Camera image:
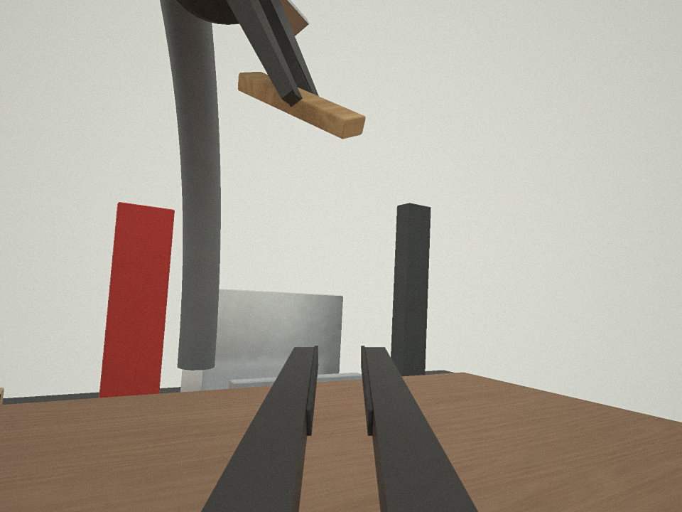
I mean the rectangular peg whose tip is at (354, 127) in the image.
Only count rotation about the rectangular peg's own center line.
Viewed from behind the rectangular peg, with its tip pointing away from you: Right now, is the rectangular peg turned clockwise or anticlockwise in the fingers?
Clockwise
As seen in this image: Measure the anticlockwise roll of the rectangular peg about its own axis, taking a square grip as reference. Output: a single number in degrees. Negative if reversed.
29
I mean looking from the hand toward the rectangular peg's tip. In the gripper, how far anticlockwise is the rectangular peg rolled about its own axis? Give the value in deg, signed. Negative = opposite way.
-29
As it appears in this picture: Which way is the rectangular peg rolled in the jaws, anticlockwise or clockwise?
Anticlockwise
